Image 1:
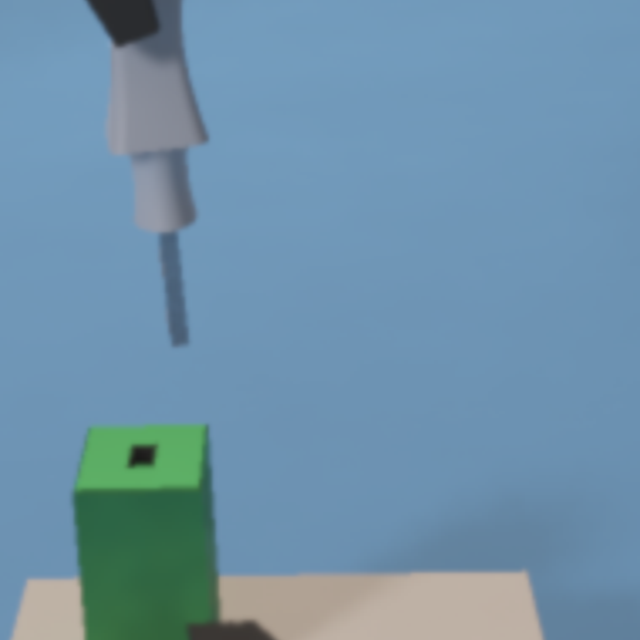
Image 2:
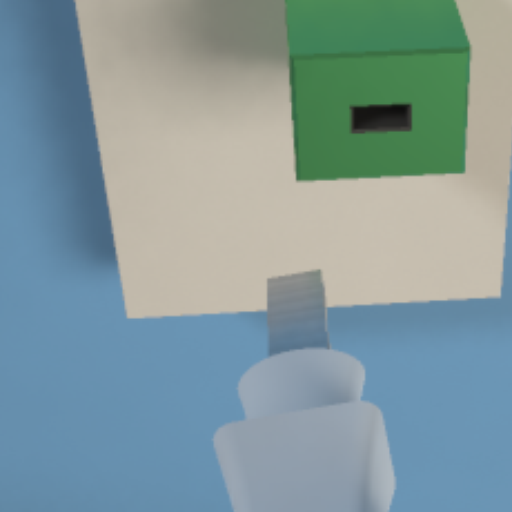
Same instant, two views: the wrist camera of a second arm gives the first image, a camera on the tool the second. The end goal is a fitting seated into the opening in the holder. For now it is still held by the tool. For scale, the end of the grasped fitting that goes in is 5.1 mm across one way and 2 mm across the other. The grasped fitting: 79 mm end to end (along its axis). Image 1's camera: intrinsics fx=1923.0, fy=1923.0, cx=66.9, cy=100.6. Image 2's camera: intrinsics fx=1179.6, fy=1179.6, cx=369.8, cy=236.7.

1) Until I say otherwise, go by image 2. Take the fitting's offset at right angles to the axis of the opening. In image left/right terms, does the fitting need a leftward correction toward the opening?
No

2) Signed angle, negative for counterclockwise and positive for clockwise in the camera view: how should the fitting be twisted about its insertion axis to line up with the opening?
8°

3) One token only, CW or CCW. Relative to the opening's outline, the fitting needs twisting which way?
CW

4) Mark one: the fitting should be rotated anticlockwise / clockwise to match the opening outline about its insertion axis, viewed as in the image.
clockwise

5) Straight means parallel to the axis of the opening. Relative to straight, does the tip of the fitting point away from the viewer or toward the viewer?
away

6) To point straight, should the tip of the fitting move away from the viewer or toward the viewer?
toward

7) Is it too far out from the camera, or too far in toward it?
Too far out from the camera, 5.3 mm.

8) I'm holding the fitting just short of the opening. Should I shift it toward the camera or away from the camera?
I should shift it toward the camera.
